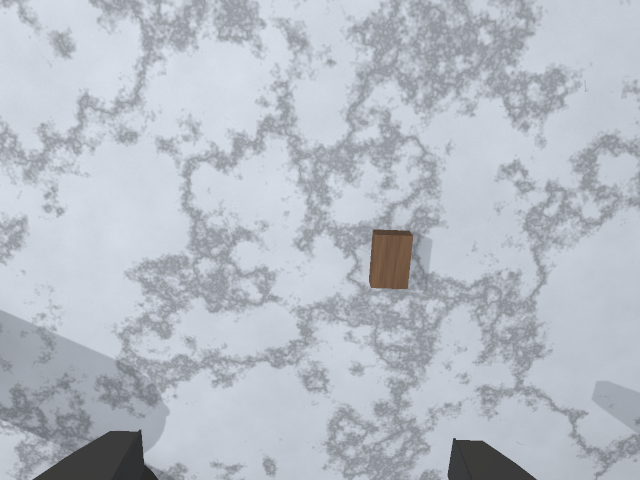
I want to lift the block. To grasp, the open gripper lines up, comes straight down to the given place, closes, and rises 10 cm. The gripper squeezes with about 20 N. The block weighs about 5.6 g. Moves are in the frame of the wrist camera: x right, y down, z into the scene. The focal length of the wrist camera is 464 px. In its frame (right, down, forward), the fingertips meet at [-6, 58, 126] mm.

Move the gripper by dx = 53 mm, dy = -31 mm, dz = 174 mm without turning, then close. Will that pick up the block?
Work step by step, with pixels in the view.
Open fingertips: [328, 279] and [455, 283]
Their height above the table: 3 mm
Way in: clear.
The fingers overlap it by 9 mm from their tips.
Width at the pads: 23 mm
Once gripped, the pads press on it head-on.
Weight: about 5.6 g
Center of mass: [390, 259], 15 mm horizontally from the middle of where it's gripped
The pads can hold that.
Answer: Yes.

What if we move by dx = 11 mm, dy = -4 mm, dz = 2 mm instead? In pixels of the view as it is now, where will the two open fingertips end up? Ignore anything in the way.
[186, 430] and [487, 438]

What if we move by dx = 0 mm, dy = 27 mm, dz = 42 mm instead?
[187, 470] and [417, 476]
